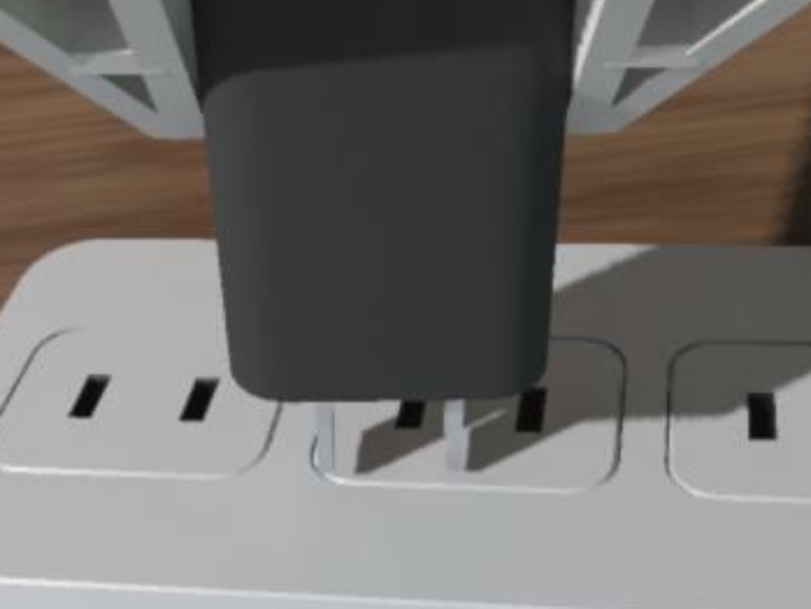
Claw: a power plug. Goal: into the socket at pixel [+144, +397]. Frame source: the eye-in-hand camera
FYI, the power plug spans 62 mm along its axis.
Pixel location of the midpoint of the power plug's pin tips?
(389, 451)
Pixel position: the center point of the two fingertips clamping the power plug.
(384, 93)
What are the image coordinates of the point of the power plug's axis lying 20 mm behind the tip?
(387, 301)
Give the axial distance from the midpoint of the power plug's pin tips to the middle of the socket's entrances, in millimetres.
2
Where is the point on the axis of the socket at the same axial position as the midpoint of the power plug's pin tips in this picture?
(141, 383)
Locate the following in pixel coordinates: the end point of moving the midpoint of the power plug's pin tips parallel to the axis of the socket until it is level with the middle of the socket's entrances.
(391, 465)
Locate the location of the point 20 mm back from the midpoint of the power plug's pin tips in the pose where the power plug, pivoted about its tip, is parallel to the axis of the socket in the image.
(369, 290)
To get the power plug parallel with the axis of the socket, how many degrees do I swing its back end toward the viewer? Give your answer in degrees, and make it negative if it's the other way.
-6.0
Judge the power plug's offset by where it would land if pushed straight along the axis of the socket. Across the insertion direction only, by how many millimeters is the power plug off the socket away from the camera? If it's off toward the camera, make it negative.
-19 mm
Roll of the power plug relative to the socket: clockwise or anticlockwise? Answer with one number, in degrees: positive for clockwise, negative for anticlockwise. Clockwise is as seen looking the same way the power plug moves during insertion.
-9.7
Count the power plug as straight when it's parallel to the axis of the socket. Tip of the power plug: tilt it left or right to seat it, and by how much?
Right by 3.8°
